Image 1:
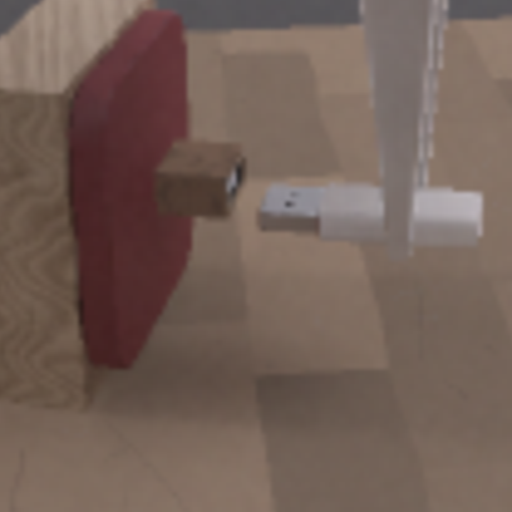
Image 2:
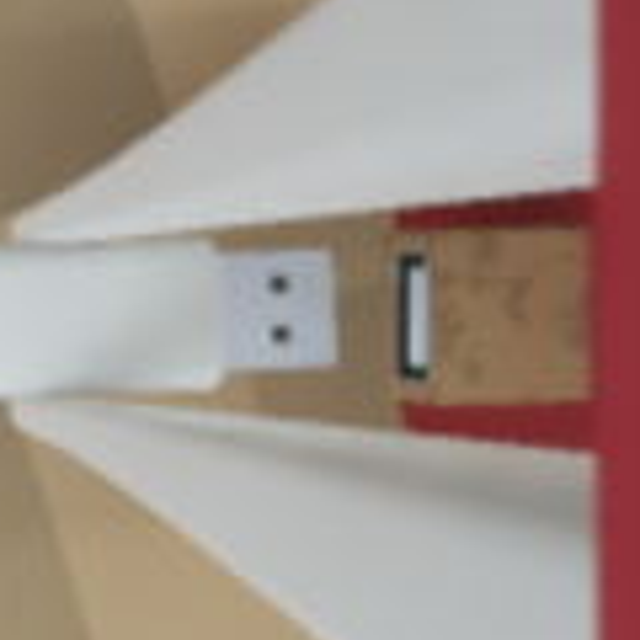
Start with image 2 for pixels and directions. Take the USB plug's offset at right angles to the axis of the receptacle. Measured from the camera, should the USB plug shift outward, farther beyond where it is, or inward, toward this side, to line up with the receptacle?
Inward
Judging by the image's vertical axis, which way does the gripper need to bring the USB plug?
Down
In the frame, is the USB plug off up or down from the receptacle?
up
